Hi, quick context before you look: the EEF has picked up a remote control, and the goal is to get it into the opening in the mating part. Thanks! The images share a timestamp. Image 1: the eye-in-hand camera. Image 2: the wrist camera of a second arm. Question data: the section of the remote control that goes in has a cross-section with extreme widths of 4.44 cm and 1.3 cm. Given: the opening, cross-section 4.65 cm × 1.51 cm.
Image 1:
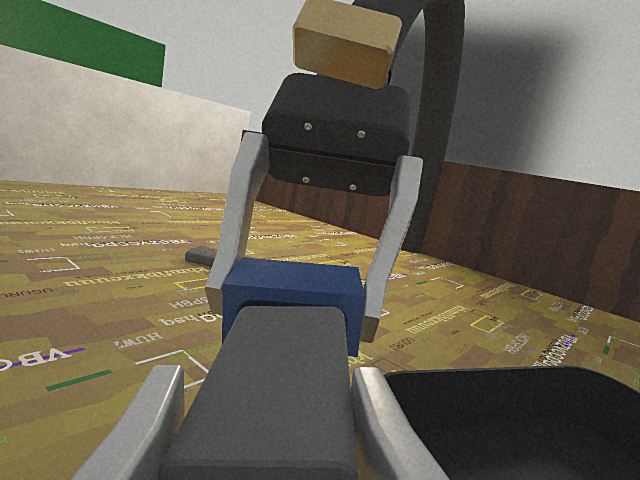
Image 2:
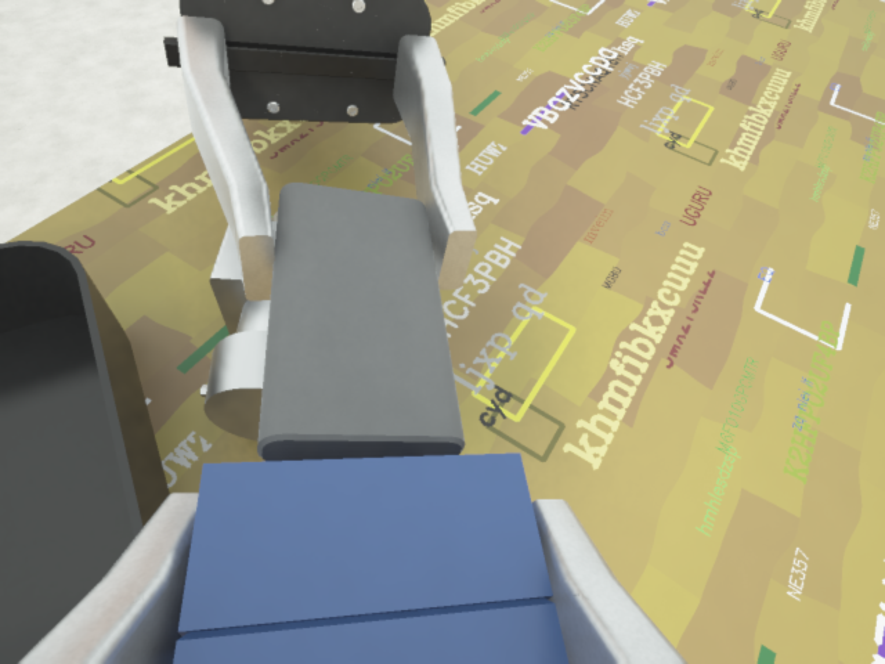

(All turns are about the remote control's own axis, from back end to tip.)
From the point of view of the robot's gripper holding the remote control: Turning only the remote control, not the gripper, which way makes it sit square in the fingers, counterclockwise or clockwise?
Clockwise
